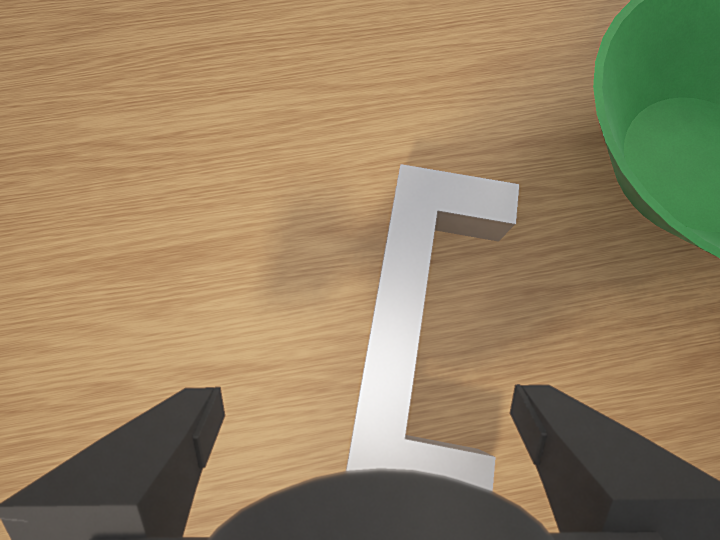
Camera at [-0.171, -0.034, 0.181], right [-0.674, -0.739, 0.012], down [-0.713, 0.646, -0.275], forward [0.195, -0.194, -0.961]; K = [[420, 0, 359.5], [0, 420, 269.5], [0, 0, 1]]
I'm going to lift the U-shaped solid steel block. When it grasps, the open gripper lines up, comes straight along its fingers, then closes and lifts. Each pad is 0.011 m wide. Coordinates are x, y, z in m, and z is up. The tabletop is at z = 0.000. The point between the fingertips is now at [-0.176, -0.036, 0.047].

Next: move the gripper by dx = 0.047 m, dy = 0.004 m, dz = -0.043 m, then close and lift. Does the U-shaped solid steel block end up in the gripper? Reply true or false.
false
